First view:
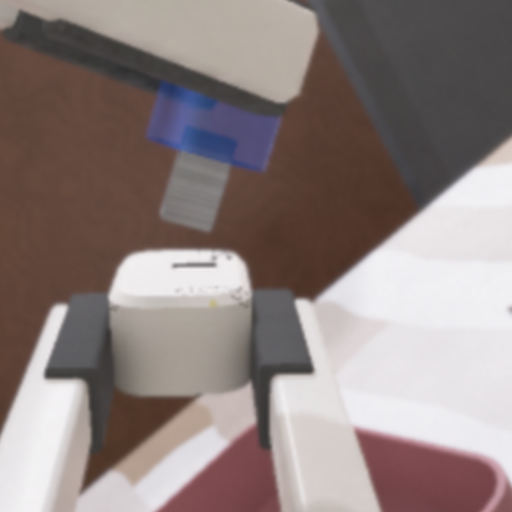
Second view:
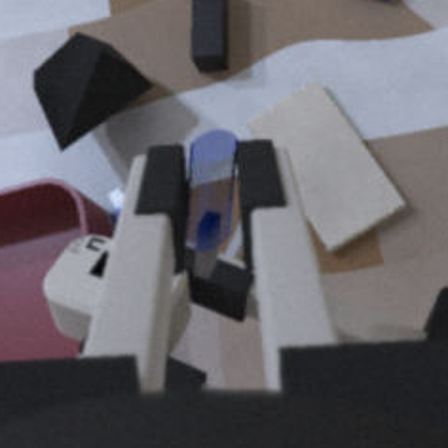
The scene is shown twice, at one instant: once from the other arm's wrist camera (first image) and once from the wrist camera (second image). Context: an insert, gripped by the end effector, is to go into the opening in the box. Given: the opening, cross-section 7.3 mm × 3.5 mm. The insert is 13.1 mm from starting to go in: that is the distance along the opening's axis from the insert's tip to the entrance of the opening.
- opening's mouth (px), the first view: [194, 264]
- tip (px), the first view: [184, 223]
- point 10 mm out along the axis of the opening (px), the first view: [193, 209]
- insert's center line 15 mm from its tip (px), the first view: [215, 118]
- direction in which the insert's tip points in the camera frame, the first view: [-0.28, 0.93, 0.24]
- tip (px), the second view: [206, 269]
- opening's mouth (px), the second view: [103, 264]
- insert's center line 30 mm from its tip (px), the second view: [214, 148]
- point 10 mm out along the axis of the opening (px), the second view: [97, 238]
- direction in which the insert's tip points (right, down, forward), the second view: [-0.06, 0.90, 0.42]
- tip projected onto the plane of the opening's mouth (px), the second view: [209, 304]
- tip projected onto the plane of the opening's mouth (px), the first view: [187, 313]
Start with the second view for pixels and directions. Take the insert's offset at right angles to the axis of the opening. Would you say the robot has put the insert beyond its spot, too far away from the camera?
No
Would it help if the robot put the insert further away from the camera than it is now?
Yes
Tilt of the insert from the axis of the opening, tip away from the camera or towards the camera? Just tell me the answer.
towards
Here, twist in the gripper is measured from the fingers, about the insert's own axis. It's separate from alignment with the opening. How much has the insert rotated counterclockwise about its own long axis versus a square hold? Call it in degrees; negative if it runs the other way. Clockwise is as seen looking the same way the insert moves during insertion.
-17
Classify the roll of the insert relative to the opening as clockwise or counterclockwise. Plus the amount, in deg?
counterclockwise, 8 deg
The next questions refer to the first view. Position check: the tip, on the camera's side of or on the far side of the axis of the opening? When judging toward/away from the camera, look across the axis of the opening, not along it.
camera's side
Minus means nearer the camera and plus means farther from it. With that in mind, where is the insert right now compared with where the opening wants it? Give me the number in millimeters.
-30.0 mm
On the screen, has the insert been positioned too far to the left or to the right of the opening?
It has been positioned too far to the left.
